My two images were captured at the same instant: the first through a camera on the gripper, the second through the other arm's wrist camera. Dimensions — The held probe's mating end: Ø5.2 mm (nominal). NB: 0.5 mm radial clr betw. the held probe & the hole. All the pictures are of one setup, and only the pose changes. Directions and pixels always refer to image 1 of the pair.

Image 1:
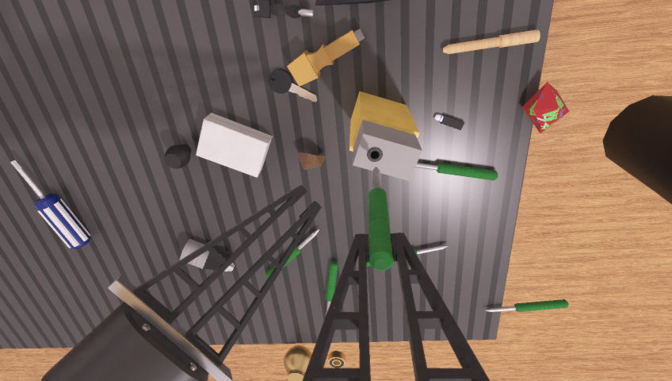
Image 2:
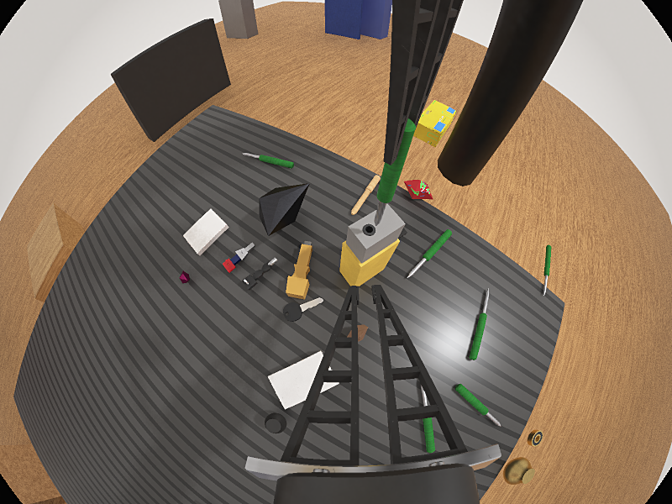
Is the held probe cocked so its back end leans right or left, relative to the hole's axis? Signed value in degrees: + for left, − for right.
+1

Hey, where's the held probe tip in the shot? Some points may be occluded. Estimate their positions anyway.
(375, 167)

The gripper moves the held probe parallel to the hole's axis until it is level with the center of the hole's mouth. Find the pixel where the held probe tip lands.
(375, 160)

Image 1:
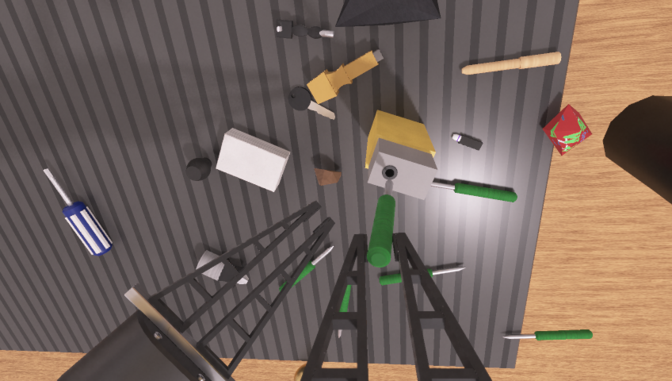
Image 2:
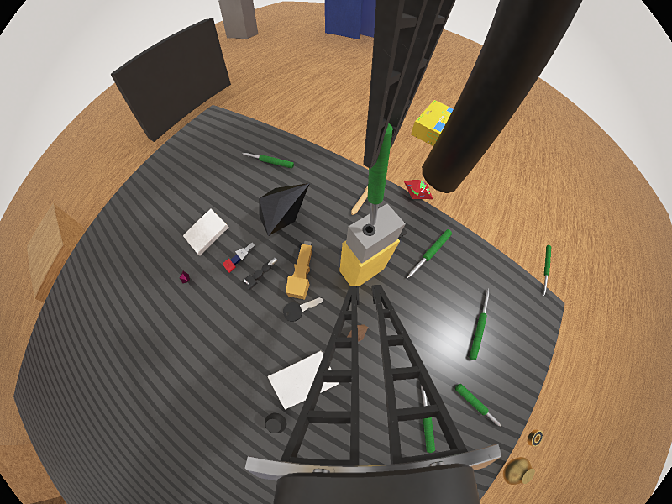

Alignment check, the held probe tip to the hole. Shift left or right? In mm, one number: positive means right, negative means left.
0

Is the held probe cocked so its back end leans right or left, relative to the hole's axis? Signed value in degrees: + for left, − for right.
+4

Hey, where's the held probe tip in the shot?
(389, 179)

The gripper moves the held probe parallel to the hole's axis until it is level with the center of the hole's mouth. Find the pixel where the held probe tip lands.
(389, 175)

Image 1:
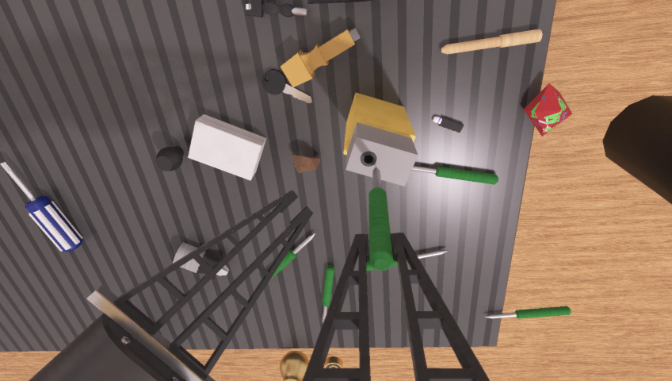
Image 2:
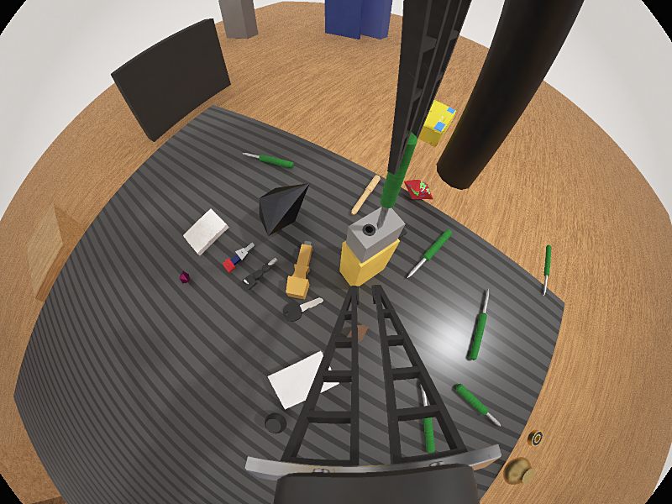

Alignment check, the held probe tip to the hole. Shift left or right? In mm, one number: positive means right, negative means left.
-4

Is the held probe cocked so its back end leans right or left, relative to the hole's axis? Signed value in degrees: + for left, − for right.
+1

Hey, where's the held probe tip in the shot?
(376, 167)

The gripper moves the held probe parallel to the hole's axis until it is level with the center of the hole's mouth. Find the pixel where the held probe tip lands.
(376, 167)

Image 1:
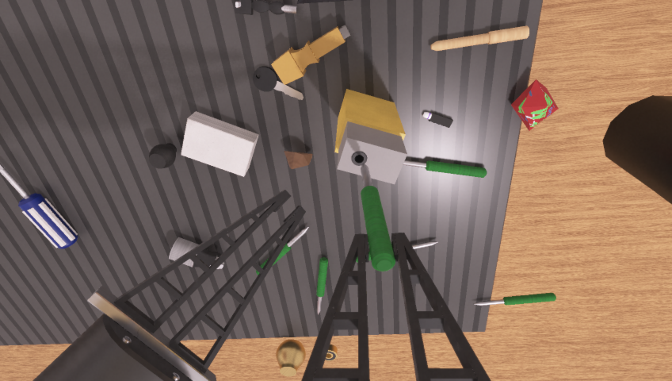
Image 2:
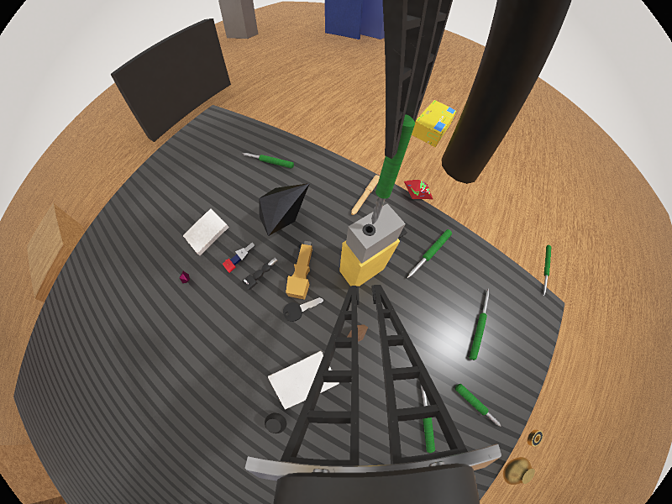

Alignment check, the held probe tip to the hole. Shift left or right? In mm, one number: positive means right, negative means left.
-3

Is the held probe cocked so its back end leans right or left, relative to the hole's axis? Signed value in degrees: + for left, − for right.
-3

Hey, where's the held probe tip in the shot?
(363, 163)

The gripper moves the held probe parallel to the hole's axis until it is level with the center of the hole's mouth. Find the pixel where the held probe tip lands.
(363, 159)

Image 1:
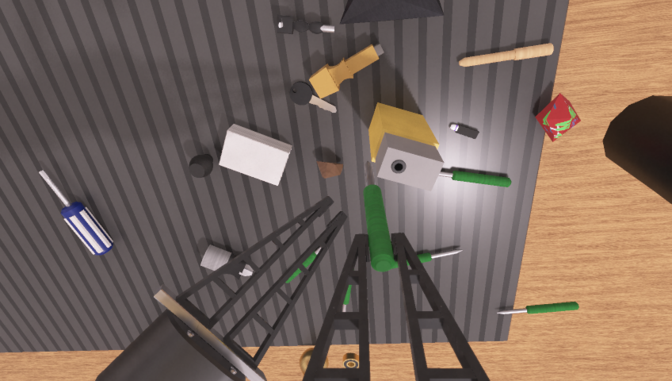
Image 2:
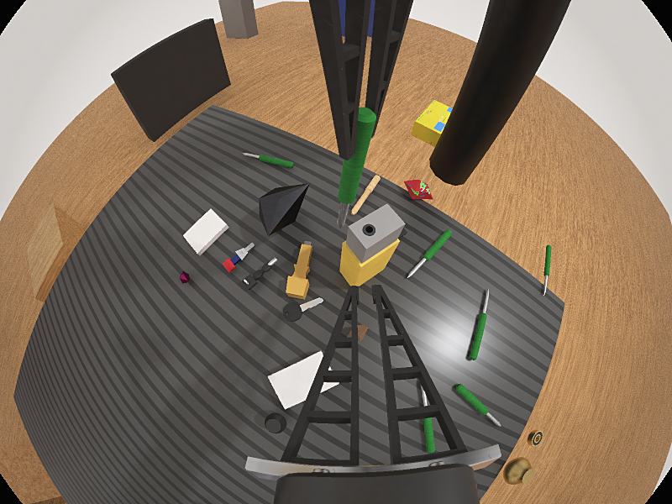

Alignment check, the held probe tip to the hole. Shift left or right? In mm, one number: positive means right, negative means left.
+20

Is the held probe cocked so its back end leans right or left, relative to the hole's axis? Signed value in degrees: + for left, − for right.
-2

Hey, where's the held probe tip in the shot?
(367, 161)

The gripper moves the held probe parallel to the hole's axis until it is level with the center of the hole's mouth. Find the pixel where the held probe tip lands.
(366, 150)

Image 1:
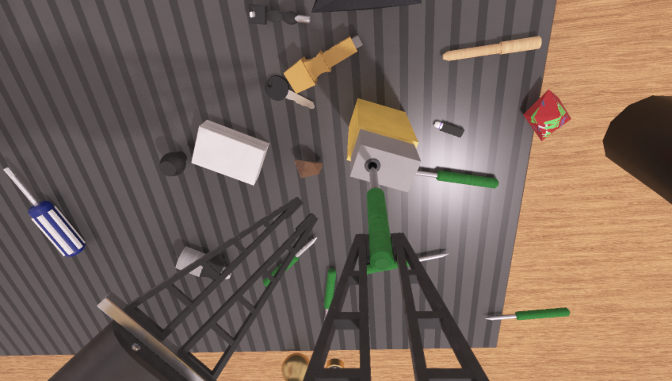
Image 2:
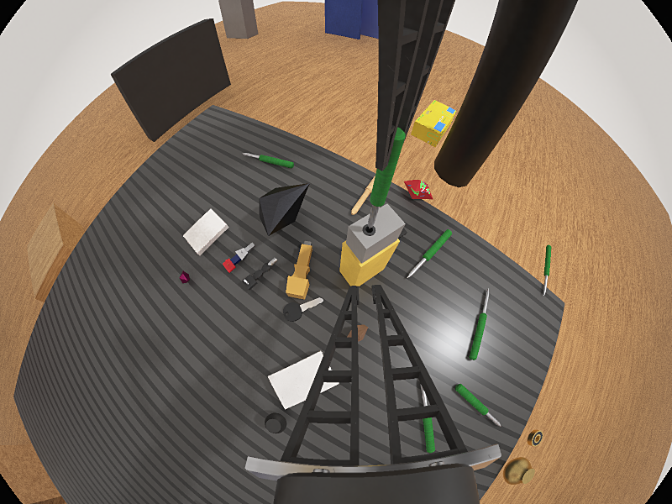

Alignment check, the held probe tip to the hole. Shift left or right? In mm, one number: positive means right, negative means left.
0

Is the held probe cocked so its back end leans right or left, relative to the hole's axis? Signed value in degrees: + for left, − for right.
0

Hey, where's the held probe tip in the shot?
(372, 167)

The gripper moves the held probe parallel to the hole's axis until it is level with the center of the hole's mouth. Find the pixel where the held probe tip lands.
(372, 166)
